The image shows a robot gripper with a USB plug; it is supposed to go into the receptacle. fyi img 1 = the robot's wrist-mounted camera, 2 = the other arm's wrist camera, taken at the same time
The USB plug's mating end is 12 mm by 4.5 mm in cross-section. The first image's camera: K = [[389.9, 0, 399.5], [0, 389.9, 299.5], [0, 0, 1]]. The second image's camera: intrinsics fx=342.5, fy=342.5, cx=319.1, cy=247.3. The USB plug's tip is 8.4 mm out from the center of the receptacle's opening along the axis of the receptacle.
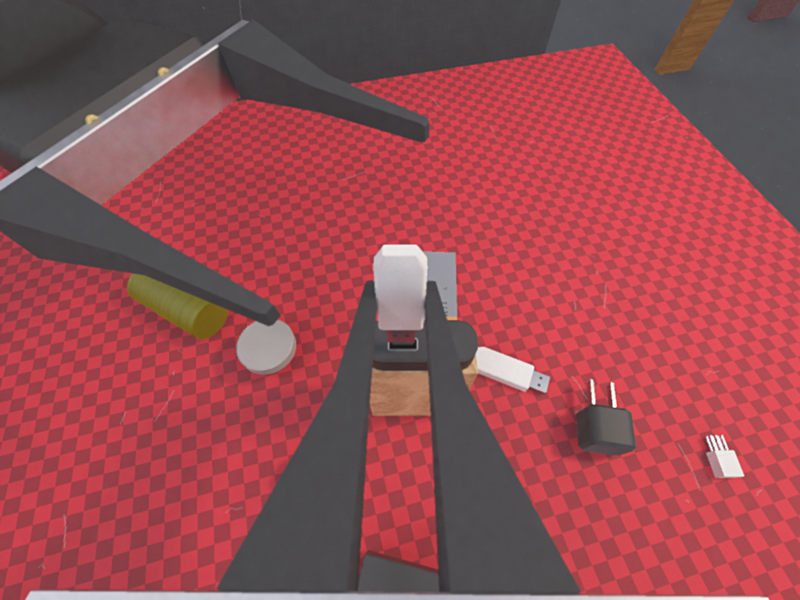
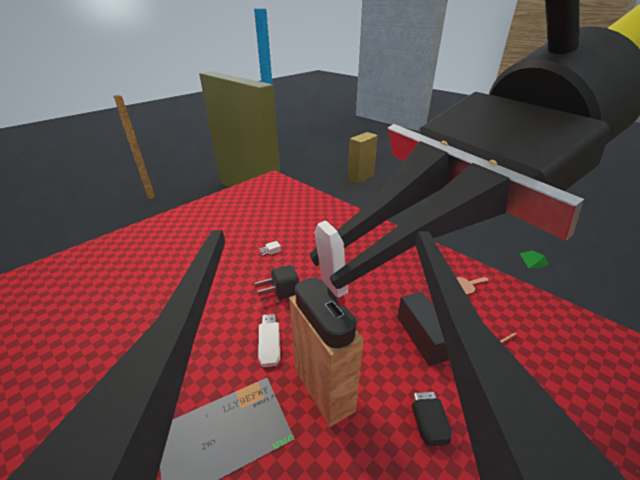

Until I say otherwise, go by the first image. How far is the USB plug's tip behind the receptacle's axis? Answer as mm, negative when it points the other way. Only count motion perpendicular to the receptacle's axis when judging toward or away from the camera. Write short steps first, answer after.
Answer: The first image: bottom at (401, 338), receptacle at (402, 344)
The second image: bottom at (336, 299), receptacle at (334, 309)
Let g be the gap along the axis, d the offset away from the first image's camera, and s the offset to the right in the first image
s ≈ -0.9 mm
In the first image it looks 2.6 mm out along the axis: 0.39 g + 0.92 d + 0.01 s = 2.6
In the second image it looks 5.5 mm out along the axis: 0.69 g - 0.39 d + 0.61 s = 5.5
Solving: g = 8.4 mm, d = -0.7 mm
Answer: -0.7
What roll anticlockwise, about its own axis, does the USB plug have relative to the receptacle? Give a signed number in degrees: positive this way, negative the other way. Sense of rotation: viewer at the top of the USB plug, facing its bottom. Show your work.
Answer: Across its bottom, its midline runs from (387, 338) to (414, 338)
Matched to the receptacle, that would run from (387, 338) to (414, 338)
So it's rolled about 0°
Answer: 0
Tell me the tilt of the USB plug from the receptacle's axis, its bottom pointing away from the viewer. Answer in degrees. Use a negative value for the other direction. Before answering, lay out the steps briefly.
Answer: If it were straight, the USB plug would be seen about 24° from end-on
It's seen about 32° from end-on
Its top leans 32 - 24 = 8° away from the viewer, so its bottom points toward the viewer
Answer: -8
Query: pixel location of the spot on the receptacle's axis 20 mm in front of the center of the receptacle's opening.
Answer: (403, 324)
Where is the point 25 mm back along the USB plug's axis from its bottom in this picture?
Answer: (400, 303)
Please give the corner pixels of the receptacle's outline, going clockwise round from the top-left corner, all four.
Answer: (389, 339), (416, 339), (417, 349), (388, 349)
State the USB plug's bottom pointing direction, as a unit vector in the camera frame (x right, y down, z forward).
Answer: [0.01, 0.61, 0.80]
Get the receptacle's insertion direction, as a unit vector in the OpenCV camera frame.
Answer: [0.00, 0.50, 0.87]
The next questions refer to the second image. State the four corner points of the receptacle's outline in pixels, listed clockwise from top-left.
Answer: (325, 304), (332, 301), (343, 314), (336, 317)
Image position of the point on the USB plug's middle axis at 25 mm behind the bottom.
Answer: (332, 269)
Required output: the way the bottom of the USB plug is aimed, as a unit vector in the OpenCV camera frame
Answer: [0.12, 0.75, 0.65]
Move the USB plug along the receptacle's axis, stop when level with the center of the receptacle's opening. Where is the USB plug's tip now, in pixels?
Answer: (336, 309)
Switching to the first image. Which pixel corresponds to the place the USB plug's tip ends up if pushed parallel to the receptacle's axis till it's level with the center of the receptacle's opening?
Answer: (400, 345)
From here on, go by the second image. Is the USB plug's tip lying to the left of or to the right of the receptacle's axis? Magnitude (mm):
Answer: 1.2 mm right
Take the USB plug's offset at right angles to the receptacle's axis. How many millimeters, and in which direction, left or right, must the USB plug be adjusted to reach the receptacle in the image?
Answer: 1.2 mm, left
